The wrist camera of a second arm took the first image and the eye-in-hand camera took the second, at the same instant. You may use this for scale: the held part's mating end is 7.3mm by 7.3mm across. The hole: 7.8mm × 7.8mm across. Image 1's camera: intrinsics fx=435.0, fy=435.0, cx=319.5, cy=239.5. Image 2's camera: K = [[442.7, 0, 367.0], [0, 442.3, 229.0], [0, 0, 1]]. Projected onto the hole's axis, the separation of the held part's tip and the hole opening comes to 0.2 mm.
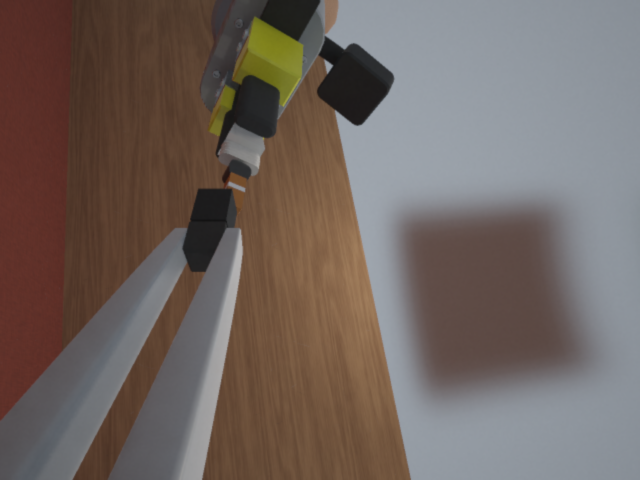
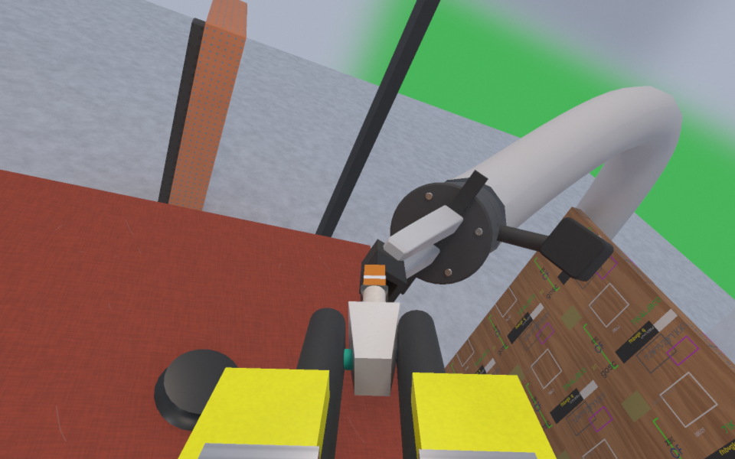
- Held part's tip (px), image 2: (374, 273)
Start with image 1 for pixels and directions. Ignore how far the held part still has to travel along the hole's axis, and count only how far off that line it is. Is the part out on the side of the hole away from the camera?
Yes
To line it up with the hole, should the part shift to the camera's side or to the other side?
the camera's side
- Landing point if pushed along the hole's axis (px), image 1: (229, 211)
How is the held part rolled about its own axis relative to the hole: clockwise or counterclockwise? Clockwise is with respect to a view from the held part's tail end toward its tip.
Counterclockwise
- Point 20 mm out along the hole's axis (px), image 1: (225, 167)
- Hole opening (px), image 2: (382, 288)
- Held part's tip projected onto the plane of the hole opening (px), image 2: (374, 273)
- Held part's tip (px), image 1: (229, 211)
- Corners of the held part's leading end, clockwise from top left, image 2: (364, 264), (384, 264), (384, 282), (364, 282)
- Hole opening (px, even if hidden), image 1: (218, 200)
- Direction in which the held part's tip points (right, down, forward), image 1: [0.00, 0.76, -0.65]
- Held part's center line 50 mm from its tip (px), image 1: (244, 136)
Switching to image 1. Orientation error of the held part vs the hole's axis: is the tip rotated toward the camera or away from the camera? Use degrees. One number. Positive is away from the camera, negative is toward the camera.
-0.2
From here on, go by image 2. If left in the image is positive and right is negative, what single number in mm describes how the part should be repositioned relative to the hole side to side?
-3.0 mm
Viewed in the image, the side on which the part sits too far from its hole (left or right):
Left
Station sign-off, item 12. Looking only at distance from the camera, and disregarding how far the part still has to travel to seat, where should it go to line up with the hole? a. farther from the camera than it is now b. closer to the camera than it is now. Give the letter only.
a
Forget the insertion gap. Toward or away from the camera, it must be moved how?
Away from the camera
